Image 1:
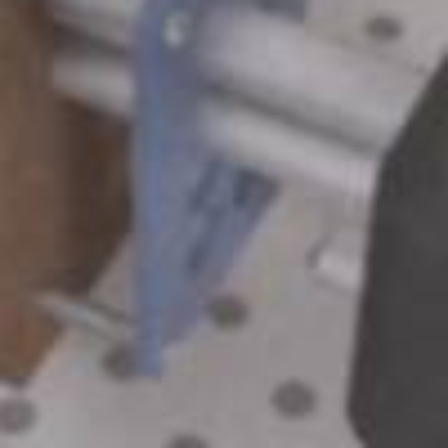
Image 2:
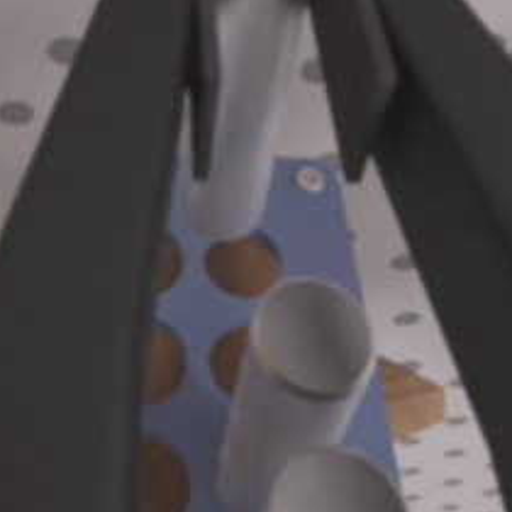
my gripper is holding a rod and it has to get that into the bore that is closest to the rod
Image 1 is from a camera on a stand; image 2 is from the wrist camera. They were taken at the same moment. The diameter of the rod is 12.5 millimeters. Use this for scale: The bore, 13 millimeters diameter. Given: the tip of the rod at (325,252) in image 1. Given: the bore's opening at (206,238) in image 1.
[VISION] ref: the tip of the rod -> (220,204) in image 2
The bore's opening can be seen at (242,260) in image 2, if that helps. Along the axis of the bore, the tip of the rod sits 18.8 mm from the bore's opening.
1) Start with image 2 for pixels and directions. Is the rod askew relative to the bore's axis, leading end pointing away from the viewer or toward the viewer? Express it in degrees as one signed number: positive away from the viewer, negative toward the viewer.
0
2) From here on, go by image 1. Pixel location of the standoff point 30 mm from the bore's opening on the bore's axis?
(374,309)
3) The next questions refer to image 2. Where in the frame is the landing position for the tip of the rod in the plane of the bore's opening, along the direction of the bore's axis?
(210,269)
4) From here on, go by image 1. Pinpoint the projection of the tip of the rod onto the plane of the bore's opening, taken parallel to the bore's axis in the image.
(220,209)
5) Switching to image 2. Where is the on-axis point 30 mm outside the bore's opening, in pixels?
(264,149)
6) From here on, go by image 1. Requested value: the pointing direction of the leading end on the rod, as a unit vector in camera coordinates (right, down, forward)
[-0.87, -0.35, 0.34]
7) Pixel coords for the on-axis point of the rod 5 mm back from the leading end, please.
(353,264)
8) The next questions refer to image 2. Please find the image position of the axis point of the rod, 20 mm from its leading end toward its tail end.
(233,119)
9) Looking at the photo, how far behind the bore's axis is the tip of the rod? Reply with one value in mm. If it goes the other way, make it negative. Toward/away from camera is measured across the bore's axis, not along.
-3
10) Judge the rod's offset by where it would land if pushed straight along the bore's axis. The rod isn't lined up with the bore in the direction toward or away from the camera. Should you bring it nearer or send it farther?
Farther
